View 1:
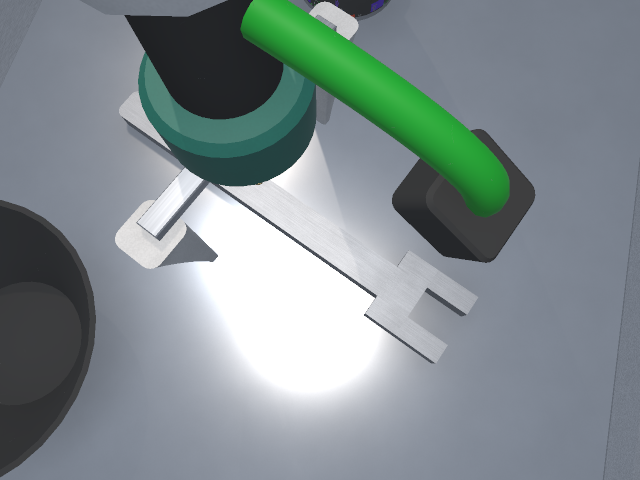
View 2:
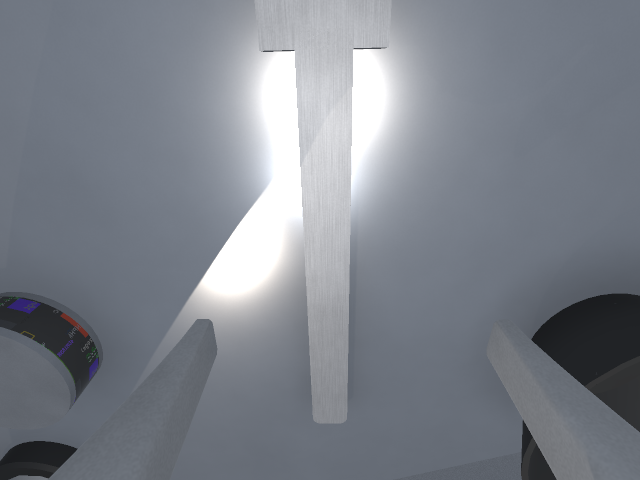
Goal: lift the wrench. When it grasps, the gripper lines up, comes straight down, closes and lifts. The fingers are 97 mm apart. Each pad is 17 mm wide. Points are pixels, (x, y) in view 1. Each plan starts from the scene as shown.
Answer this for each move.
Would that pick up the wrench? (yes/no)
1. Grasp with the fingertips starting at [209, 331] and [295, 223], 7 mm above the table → no
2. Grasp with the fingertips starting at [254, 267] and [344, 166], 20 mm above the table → no
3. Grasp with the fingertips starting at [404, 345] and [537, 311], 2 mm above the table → no
